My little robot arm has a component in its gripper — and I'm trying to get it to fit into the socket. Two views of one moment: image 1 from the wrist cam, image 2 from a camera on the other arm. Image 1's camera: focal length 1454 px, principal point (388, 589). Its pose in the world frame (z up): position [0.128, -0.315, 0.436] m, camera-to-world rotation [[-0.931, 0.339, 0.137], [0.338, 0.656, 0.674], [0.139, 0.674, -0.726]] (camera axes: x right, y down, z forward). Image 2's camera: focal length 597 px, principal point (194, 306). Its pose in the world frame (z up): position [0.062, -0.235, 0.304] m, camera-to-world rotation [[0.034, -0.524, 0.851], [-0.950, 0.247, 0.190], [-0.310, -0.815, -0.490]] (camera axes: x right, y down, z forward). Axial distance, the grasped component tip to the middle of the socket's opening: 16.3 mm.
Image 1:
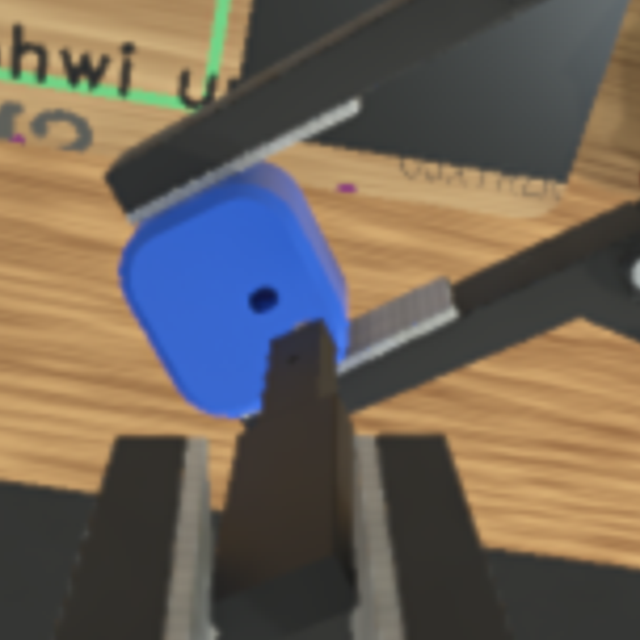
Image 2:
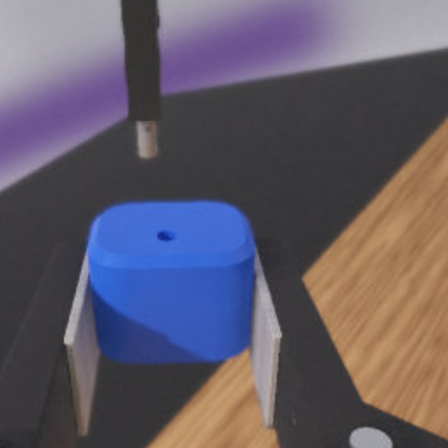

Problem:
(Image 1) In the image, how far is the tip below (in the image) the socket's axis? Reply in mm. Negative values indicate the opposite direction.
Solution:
0
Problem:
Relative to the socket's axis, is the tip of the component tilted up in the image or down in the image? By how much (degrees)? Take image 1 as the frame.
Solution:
1° up
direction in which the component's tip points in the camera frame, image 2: [0.02, 0.85, 0.52]
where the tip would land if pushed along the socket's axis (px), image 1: (308, 298)
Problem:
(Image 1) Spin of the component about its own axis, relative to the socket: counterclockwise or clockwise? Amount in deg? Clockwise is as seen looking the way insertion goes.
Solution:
Unclear from this view: probably between 9° clockwise and 23° counterclockwise. I'd look again from closer, or from another side.
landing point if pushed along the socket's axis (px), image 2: (152, 249)
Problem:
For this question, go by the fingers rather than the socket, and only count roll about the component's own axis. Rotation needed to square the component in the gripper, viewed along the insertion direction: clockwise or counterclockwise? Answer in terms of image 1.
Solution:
Clockwise
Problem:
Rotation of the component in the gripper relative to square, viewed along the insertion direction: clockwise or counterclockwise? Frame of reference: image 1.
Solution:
Counterclockwise
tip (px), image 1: (305, 331)
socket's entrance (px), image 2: (166, 235)
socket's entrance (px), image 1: (262, 300)
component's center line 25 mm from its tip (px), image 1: (299, 397)
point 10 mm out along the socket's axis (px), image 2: (165, 180)
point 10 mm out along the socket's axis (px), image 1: (259, 320)
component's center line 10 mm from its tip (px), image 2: (144, 86)
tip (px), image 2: (148, 154)
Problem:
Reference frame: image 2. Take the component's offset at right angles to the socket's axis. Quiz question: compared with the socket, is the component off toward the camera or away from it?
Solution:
Toward it
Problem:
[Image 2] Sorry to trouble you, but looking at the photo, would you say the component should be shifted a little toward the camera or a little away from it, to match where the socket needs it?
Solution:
away
